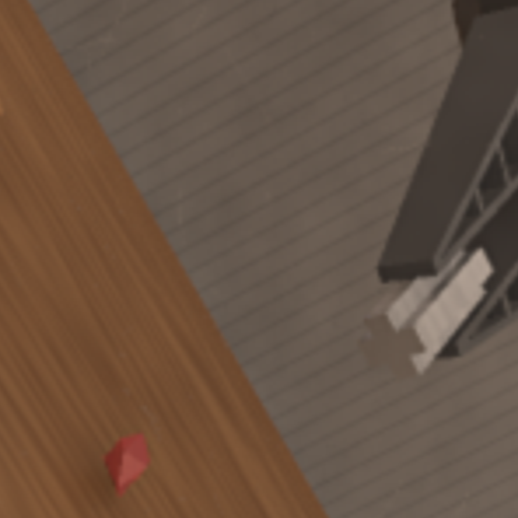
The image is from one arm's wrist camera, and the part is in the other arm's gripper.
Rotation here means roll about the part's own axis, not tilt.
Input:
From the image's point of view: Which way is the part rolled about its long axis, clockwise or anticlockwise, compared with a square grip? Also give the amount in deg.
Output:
13 deg anticlockwise
